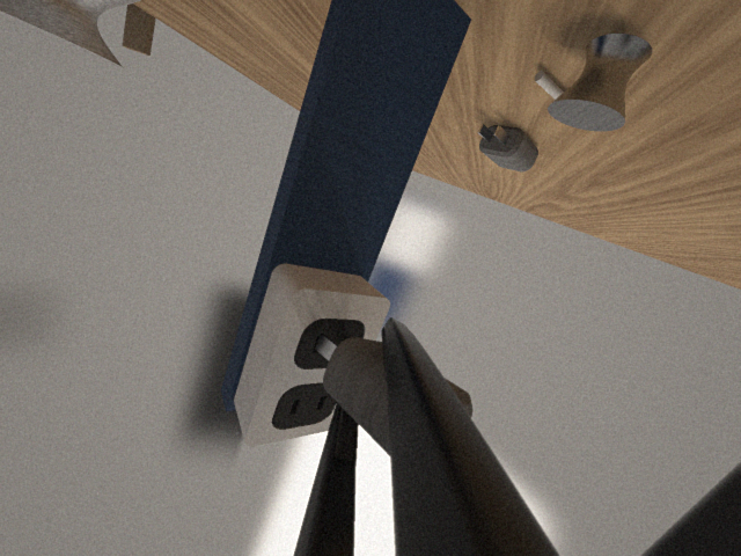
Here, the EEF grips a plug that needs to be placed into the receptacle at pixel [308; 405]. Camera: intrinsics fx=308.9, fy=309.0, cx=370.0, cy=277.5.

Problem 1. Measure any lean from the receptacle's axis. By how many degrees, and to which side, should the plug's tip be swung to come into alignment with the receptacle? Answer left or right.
9 degrees, right
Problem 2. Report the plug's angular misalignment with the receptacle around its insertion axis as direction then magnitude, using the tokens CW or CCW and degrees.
CW 9
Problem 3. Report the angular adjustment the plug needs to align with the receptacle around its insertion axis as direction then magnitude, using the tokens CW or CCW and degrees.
CCW 9
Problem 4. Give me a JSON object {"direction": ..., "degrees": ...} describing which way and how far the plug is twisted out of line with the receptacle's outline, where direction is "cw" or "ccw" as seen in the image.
{"direction": "cw", "degrees": 9}
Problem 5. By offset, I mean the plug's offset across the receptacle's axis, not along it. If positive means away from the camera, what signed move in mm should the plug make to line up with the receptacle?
+25.5 mm
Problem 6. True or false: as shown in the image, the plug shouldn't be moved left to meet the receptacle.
False
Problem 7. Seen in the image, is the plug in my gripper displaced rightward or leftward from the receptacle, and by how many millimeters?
Rightward, 20.9 mm
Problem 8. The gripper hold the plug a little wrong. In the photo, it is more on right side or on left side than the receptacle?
Right side
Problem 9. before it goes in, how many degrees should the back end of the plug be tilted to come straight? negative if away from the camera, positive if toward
-5°
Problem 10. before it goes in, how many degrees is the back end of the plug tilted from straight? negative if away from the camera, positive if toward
+5°
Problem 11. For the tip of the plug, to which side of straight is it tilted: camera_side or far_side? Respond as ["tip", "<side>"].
["tip", "far_side"]
